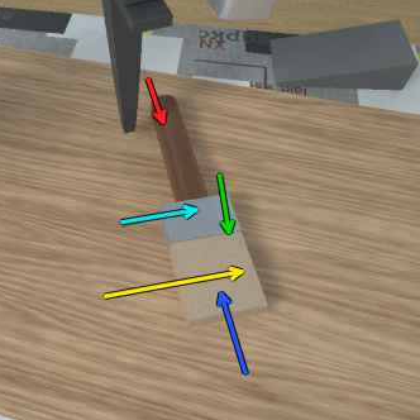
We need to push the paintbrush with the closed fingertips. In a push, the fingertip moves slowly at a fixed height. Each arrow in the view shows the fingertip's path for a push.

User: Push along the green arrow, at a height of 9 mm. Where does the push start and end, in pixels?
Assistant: From [219, 175] to [229, 232]

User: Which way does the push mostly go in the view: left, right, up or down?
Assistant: down

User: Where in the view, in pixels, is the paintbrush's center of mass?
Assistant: [194, 209]

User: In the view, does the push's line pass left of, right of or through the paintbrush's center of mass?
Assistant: Right of it

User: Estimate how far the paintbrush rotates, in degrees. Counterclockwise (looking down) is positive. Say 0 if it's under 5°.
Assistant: -11
